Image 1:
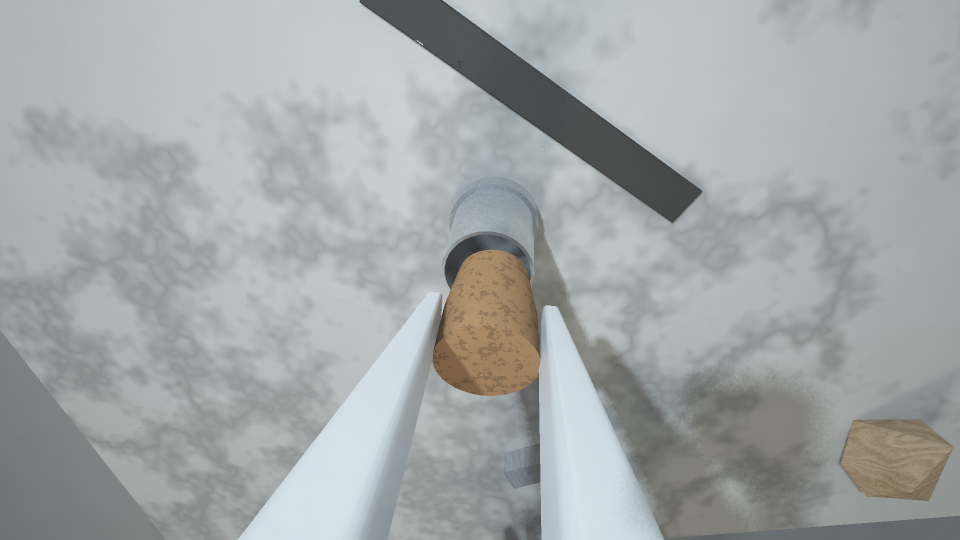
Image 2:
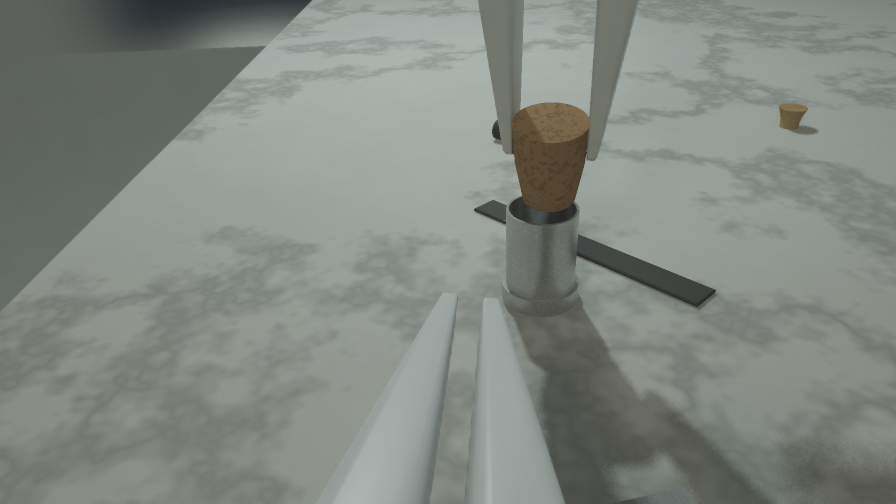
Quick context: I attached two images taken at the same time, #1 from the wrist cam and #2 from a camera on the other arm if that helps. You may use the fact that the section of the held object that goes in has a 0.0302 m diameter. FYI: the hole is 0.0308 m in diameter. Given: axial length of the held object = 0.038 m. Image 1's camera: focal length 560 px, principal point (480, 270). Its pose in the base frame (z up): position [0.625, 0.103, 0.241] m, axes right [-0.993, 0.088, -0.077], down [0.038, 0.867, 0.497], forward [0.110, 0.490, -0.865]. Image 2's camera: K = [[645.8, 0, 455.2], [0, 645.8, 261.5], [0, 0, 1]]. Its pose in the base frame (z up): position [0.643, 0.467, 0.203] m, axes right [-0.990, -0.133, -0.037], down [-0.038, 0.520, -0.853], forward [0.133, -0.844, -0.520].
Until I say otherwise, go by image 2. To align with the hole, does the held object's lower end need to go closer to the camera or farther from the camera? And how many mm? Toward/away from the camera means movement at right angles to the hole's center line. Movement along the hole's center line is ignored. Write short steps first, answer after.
Image 2: leading end at (548, 195), hole at (542, 208)
Image 1: leading end at (493, 276), hole at (487, 273)
Let g be the gap along the axis, d the offset away from image 2's camera, and s the offset to the right in image 2
s ≈ 2.6 mm
In image 2 it looks 5.7 mm out along the axis: 0.89 g + 0.45 d = 5.7
In image 1 it looks 0.8 mm out along the axis: 0.51 g - 0.85 d - 0.16 s = 0.8
Solving: g = 5.5 mm, d = 1.9 mm
So: 1.9 mm closer

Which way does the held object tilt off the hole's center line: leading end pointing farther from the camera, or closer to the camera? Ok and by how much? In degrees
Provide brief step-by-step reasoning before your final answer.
Leading end at (548, 195)
30 mm back along its center line: (550, 138)
If it were straight, that would be at (551, 132)
The difference has a component of 5.1 px closer to the camera
At about 0.84 px/mm, that's 5.1 / 0.84 = 6.1 mm
Its rear end leans asin(6.1 / 30) = 12° that way, so its leading end points farther from the camera
So: 12° farther

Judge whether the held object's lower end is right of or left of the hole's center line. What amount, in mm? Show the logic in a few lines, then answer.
Leading end at (548, 195), hole at (542, 208)
Gap along the axis ≈ 5.5 mm
Pushed straight in, it lands at (548, 206)
Its miss has a component of 5.7 px right
Scale that way ≈ 2.21 px/mm
Offset = 5.7 / 2.21 = 2.6 mm
So: 2.6 mm right
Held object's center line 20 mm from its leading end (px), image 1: (489, 318)
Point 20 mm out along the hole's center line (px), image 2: (544, 167)
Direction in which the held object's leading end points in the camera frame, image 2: [0.08, 0.73, 0.68]
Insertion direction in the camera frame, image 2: [0.04, 0.85, 0.52]
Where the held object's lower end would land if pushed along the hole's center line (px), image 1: (494, 268)

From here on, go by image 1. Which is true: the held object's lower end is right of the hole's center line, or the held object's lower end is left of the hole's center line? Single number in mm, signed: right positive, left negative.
2.2

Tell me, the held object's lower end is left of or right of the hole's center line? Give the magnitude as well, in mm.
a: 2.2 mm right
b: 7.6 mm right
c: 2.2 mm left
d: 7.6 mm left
a
